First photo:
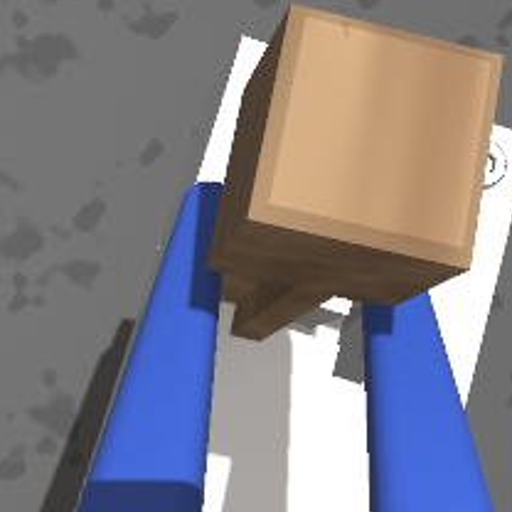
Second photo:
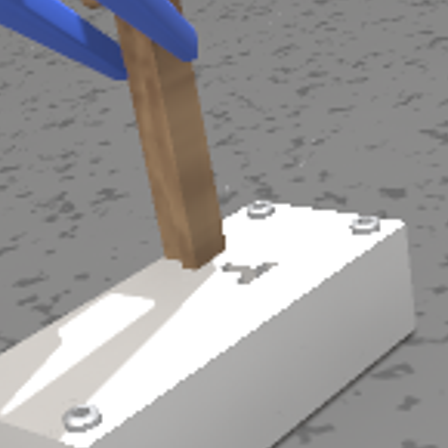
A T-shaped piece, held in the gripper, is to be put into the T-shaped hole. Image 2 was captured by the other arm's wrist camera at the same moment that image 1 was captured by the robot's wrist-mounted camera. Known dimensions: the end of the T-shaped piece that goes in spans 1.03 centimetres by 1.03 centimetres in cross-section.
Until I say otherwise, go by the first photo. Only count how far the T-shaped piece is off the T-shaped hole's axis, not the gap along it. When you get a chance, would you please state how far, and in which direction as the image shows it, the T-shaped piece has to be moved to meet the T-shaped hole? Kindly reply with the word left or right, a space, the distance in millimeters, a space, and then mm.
right 12.4 mm
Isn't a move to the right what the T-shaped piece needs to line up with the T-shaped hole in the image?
Yes
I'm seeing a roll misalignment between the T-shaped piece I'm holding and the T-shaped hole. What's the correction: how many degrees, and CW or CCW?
5° CW
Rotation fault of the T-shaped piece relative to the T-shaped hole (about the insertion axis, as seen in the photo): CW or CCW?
CCW
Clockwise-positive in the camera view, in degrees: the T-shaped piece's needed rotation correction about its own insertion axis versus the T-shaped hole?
5°
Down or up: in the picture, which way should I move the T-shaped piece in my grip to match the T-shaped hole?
down
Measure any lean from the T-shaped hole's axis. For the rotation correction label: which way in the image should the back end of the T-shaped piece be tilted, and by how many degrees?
Right, 2°
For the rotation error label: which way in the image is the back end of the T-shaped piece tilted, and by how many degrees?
Left, 2°
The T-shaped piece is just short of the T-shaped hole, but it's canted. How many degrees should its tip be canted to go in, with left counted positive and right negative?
+2°
